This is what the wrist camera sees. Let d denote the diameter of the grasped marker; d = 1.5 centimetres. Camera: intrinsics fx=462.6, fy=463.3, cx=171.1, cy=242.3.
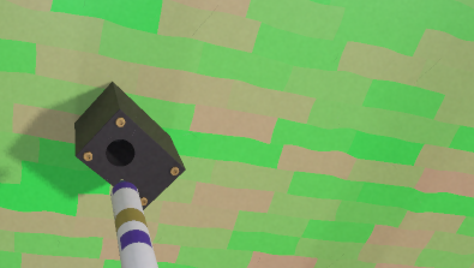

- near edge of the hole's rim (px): [117, 139]
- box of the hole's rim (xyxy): [105, 139, 134, 166]
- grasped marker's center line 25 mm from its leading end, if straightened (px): [125, 201]

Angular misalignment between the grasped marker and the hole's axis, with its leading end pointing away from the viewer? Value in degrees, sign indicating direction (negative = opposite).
2

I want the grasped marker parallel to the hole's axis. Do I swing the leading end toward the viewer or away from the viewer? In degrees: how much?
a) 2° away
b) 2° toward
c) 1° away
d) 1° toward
b
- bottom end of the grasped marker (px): [121, 180]
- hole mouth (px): [120, 153]

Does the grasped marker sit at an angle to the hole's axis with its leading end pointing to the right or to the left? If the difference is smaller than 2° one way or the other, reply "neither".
neither
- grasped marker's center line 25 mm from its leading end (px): [125, 200]
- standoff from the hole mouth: 28 mm

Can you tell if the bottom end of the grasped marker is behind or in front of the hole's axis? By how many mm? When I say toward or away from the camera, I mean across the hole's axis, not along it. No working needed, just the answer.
4 mm behind

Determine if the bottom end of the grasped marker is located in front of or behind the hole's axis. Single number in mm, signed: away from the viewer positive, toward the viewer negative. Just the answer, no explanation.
4
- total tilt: 2°
